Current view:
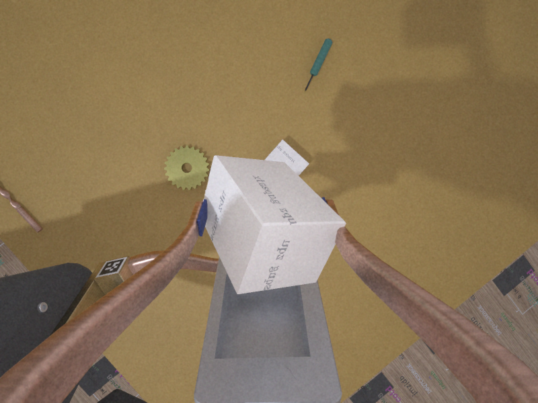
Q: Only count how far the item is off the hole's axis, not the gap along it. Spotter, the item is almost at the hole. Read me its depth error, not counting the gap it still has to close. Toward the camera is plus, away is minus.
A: -1.8 mm
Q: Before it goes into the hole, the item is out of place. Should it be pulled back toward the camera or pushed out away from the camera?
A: Pulled back
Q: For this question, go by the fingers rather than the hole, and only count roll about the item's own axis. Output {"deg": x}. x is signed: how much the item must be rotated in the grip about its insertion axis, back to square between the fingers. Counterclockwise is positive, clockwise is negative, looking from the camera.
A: {"deg": -26}
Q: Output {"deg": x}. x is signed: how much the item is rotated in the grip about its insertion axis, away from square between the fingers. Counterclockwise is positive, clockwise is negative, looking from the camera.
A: {"deg": 26}
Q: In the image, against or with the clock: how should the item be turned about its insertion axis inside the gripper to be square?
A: with the clock
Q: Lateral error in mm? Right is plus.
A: -2.7 mm
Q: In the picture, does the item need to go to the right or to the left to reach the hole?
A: It needs to go to the right.
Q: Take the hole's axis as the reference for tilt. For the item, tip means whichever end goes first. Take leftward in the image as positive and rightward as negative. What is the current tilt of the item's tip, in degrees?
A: 18°
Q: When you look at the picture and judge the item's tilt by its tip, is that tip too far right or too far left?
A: The tip is too far left.
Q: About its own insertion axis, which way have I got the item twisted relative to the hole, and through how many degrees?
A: Counterclockwise, through 26 degrees.
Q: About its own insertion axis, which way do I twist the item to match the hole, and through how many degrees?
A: Clockwise, through 26 degrees.
